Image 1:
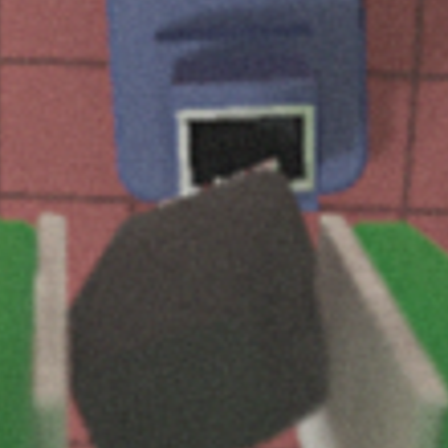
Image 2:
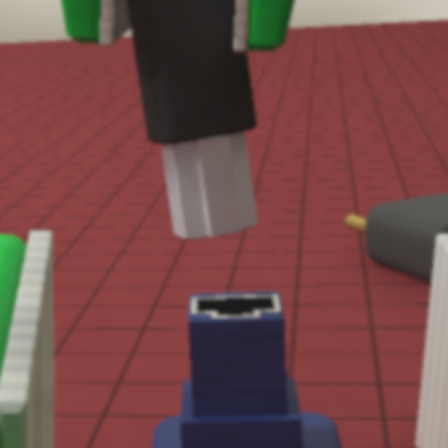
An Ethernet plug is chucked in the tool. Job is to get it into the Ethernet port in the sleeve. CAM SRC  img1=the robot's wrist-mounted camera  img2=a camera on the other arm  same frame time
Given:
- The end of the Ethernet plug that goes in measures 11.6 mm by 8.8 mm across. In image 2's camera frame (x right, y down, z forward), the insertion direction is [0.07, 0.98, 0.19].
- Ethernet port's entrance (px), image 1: x=246, y=150
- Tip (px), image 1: x=229, y=213
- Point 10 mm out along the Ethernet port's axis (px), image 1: x=252, y=175
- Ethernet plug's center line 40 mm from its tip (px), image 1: x=191, y=355
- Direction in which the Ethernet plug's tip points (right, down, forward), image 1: [0.20, -0.18, 0.96]
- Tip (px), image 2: x=215, y=231
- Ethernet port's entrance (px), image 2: x=235, y=304
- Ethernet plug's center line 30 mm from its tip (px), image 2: x=188, y=39
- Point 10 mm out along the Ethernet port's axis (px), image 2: x=232, y=243
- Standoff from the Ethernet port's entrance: 12.8 mm
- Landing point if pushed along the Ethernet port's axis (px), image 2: x=219, y=310
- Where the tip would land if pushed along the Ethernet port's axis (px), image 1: x=224, y=178
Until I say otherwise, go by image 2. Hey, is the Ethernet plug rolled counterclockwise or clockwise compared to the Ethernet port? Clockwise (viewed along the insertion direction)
Counterclockwise
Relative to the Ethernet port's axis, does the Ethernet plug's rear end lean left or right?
Left
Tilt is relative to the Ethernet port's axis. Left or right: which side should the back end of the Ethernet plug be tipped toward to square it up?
Right
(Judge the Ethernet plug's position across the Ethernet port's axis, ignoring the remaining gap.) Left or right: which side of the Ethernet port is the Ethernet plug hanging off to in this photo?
left
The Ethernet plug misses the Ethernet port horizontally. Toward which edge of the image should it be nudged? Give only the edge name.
right
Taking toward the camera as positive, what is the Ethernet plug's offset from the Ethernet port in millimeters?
2.9 mm
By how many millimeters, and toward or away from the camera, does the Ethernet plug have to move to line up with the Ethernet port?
2.9 mm away from the camera.
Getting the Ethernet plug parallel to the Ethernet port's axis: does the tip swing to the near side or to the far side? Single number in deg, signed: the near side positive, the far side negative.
-4
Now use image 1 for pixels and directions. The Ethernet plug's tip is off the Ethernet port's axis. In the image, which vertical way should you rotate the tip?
Up
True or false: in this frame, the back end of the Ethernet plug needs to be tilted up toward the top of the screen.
False
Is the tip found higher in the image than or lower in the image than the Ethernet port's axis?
Lower
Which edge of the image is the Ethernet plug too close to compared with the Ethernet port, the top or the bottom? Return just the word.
bottom
